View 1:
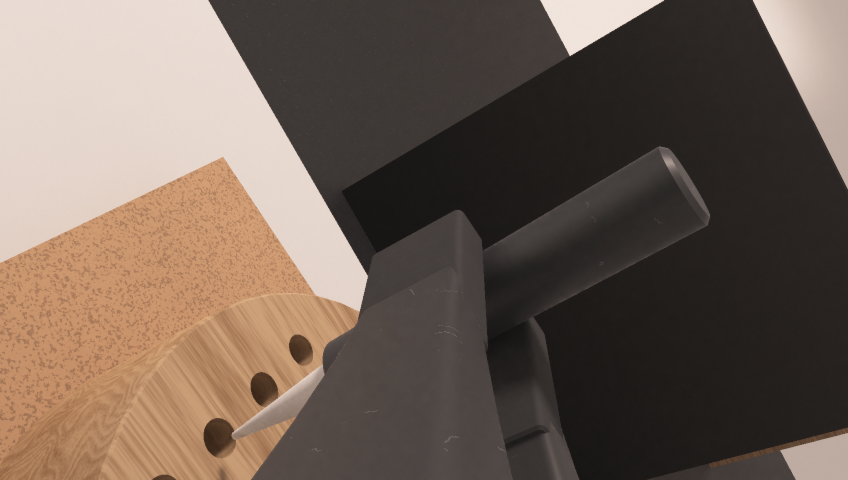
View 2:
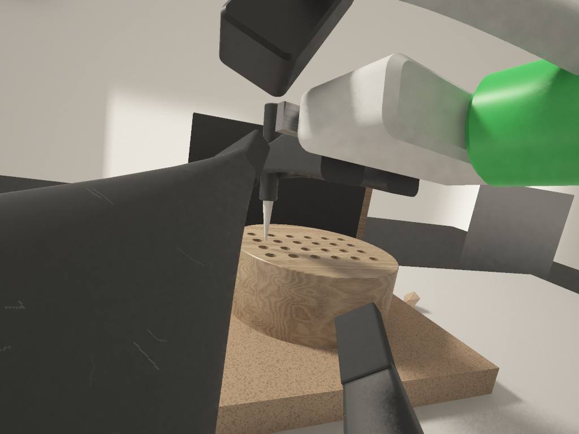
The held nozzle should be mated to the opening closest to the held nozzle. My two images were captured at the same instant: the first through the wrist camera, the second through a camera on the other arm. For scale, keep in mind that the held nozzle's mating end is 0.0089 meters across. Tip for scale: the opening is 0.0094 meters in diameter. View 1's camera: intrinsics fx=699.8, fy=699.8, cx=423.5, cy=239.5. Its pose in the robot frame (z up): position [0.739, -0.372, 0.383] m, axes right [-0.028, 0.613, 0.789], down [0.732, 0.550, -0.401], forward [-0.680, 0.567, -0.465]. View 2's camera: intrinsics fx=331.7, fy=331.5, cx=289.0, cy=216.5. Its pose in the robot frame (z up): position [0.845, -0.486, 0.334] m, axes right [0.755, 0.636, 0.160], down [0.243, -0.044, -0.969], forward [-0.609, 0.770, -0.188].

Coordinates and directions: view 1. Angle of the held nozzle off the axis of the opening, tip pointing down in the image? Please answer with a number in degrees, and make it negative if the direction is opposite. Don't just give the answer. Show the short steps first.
Tip at (234, 436)
50 mm back along its center line: (402, 342)
If it were straight, that would be at (407, 365)
The difference has a component of 23.4 px up in the image
At about 5.21 px/mm, that's 23.4 / 5.21 = 4.5 mm
Its rear end leans asin(4.5 / 50) = 5° that way, so its tip points down in the image
Answer: 5

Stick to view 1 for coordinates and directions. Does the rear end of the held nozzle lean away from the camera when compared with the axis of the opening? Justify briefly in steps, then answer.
Tip at (234, 436)
50 mm back along its center line: (402, 342)
If it were straight, that would be at (407, 365)
The difference has a component of 5.3 px away from the camera
At about 2.81 px/mm, that's 5.3 / 2.81 = 1.9 mm
Its rear end leans asin(1.9 / 50) = 2° that way, so its tip points towards the camera
Answer: yes

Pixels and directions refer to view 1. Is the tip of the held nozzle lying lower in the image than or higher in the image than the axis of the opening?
lower

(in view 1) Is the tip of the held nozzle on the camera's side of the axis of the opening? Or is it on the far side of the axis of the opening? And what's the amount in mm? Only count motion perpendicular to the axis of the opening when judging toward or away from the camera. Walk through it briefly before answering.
View 1: tip at (234, 436), opening at (220, 437)
View 2: tip at (265, 240), opening at (263, 247)
Let g be the gap along the axis, d the offset away from view 1's camera, and s the offset downward in view 1
s ≈ 0.9 mm
In view 1 it looks 3.1 mm out along the axis: 0.66 g + 0.75 d = 3.1
In view 2 it looks 5.7 mm out along the axis: 0.96 g + 0.29 d - 0.01 s = 5.7
Solving: g = 6.4 mm, d = -1.5 mm
Answer: 1.5 mm to the camera's side

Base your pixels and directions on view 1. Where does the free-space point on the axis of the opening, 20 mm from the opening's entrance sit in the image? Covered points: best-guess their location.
(279, 413)

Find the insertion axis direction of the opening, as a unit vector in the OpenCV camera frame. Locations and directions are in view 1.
[-0.79, 0.40, 0.46]

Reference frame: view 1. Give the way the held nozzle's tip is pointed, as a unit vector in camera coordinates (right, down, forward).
[-0.77, 0.48, 0.42]

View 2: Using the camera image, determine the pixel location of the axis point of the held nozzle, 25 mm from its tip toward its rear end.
(267, 211)

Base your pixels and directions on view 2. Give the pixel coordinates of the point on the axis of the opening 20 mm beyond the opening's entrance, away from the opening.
(267, 224)

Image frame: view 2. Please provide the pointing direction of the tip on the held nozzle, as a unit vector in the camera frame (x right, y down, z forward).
[-0.07, 0.99, 0.15]

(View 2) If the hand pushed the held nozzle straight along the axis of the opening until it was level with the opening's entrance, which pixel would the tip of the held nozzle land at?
(264, 247)

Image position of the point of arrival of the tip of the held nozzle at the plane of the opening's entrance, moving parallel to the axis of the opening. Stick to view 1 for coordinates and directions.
(216, 443)

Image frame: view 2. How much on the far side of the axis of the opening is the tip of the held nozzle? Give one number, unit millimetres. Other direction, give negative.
-1.6

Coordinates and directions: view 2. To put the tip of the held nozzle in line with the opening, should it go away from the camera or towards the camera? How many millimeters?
1.6 mm away
